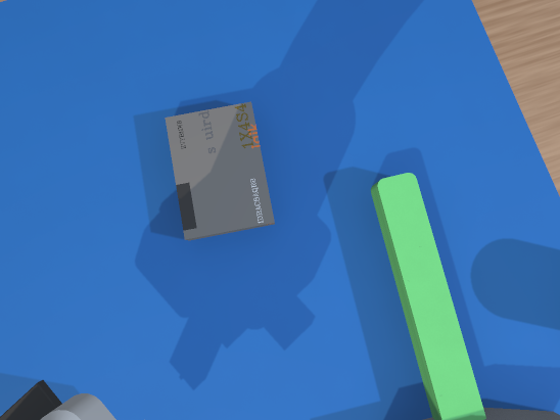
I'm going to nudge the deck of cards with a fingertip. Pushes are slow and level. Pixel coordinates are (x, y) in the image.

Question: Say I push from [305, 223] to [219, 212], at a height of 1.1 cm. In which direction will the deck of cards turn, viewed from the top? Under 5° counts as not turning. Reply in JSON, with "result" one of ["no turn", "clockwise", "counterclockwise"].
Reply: {"result": "clockwise"}
